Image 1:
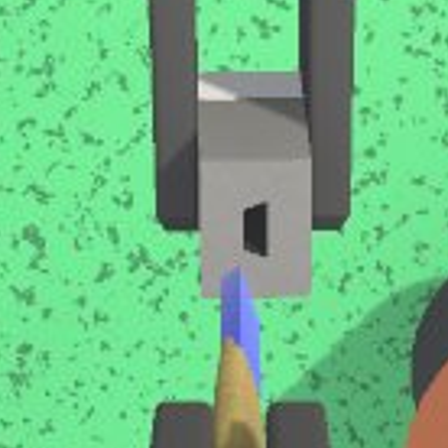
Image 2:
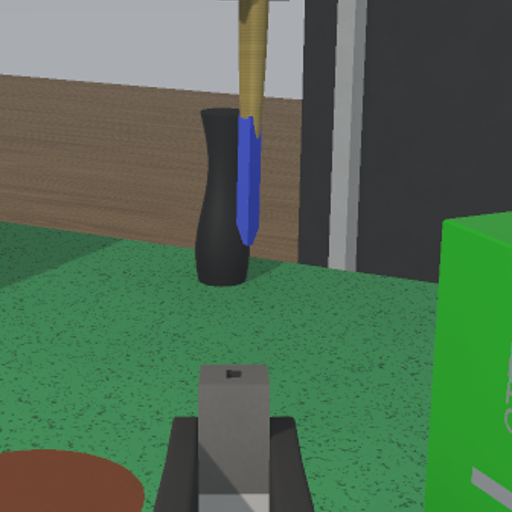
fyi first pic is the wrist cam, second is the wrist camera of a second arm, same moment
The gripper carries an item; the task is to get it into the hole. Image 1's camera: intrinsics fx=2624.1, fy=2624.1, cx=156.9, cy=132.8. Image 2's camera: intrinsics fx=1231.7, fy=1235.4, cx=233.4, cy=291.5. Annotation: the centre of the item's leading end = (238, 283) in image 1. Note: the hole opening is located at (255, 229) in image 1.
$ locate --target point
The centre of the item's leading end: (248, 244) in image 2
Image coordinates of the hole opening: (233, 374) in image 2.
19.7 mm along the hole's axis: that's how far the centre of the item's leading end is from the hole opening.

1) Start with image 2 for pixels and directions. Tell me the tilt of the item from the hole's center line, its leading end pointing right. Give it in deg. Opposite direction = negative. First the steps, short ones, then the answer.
Leading end at (248, 244)
30 mm back along its center line: (252, 31)
If it were straight, that would be at (248, 31)
The difference has a component of 4.5 px right
At about 7.14 px/mm, that's 4.5 / 7.14 = 0.6 mm
Its tail end leans asin(0.6 / 30) = 1° that way, so its leading end points left
Answer: -1
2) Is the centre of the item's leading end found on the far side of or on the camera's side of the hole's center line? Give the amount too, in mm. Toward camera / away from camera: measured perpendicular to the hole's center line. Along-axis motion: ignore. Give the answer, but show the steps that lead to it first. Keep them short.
Image 2: leading end at (248, 244), hole at (233, 374)
Image 1: leading end at (238, 283), hole at (255, 229)
Let g be the gap along the axis, d the offset away from image 2's camera, and s the offset to the right in image 2
s ≈ 2.1 mm
In image 2 it looks 18.5 mm out along the axis: 0.98 g + 0.21 d = 18.5
In image 1 it looks 4.4 mm out along the axis: 0.4 g + 0.92 d - 0.07 s = 4.4
Solving: g = 19.6 mm, d = -3.6 mm
Answer: camera's side, 3.6 mm
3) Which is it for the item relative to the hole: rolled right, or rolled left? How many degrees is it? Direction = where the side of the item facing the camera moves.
right, 18°
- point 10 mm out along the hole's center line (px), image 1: (258, 274)
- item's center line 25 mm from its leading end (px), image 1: (239, 412)
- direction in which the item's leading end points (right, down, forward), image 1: [0.03, -0.34, 0.94]
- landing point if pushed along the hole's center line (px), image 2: (247, 379)
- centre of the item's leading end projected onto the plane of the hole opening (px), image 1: (233, 194)
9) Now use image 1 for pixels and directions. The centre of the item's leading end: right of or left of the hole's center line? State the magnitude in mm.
left, 1.8 mm
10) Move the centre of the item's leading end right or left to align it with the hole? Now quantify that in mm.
right, 1.8 mm
